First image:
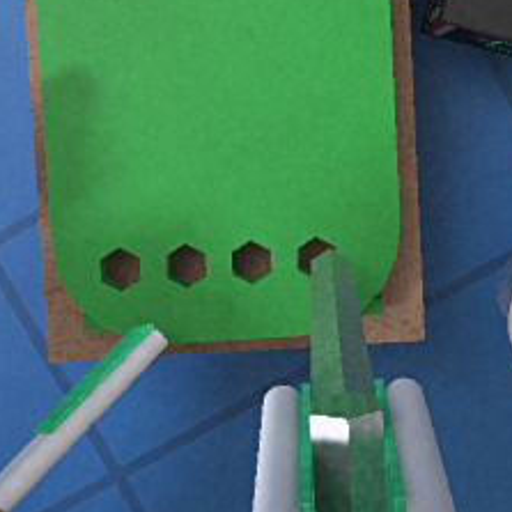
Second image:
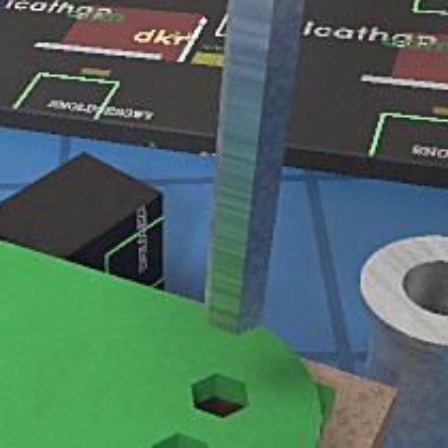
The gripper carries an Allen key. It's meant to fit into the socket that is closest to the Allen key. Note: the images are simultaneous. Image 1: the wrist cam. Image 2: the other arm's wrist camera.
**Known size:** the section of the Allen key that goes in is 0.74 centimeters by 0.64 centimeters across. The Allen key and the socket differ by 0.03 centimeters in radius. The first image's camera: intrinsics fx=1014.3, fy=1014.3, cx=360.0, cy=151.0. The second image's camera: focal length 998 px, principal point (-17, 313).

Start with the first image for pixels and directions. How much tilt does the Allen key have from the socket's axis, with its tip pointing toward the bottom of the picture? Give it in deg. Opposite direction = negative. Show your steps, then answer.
Tip at (331, 270)
50 mm back along its center line: (339, 357)
If it were straight, that would be at (338, 342)
The difference has a component of 15.0 px toward the bottom of the picture
At about 8.43 px/mm, that's 15.0 / 8.43 = 1.8 mm
Its tail end leans asin(1.8 / 50) = 2° that way, so its tip points toward the top of the picture
Answer: -2
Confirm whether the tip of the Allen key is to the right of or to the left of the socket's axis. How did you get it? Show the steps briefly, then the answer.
Tip at (331, 270), socket at (316, 258)
Gap along the axis ≈ 12.0 mm
Pushed straight in, it lands at (329, 258)
Its miss has a component of 13.1 px right
Scale that way ≈ 5.62 px/mm
Offset = 13.1 / 5.62 = 2.3 mm
Answer: Right
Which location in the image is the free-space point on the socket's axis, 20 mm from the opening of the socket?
(317, 278)
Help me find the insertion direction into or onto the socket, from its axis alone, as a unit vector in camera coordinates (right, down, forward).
[-0.05, -0.05, 1.00]
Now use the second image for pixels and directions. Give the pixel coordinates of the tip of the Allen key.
(231, 317)
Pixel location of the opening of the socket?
(219, 395)
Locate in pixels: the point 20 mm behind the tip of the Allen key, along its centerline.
(245, 186)
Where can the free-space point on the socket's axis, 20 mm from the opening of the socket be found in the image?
(225, 279)
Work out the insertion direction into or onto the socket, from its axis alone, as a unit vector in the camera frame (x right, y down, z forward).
[0.13, 0.73, 0.67]
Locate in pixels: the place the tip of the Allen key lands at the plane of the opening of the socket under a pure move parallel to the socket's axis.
(228, 383)
